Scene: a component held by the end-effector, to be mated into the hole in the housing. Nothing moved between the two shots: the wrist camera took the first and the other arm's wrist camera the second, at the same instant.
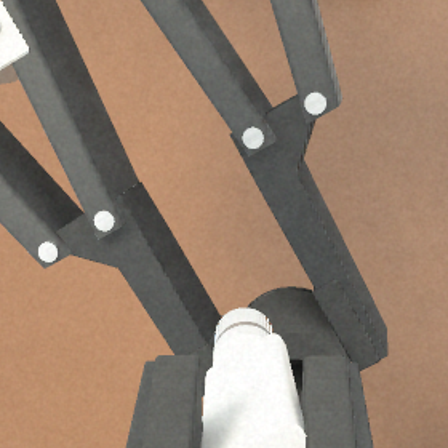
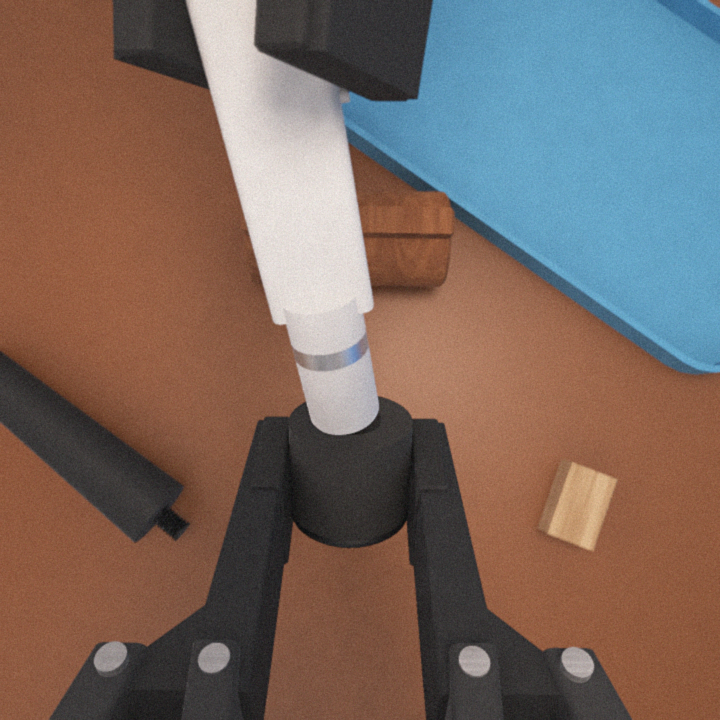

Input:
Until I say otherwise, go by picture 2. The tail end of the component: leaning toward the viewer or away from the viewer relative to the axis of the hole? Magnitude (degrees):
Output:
12° toward
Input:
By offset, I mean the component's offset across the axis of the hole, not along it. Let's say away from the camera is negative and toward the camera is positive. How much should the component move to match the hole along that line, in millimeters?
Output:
-22.2 mm
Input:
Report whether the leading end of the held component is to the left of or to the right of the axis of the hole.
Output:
left
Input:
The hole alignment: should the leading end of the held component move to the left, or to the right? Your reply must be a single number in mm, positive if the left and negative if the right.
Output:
-1.1
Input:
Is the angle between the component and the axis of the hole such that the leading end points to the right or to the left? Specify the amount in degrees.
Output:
10° right
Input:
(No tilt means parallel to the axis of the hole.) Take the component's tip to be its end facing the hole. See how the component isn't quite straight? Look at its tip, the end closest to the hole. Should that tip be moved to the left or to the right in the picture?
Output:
Left
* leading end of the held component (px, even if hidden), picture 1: [244, 336]
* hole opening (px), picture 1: [293, 385]
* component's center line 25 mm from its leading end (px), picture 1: [246, 369]
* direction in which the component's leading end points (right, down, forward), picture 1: [-0.04, -0.17, 0.98]
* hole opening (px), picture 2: [350, 419]
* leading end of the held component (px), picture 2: [345, 412]
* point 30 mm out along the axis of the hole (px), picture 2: [352, 283]
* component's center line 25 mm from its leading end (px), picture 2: [317, 284]
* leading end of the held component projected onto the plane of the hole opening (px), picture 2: [344, 477]
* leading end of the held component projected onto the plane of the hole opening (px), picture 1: [245, 306]
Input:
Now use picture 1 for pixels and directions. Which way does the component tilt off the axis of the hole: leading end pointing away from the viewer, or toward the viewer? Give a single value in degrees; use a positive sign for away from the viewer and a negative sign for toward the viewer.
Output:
15
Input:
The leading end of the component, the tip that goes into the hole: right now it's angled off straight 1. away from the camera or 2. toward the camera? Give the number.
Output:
1
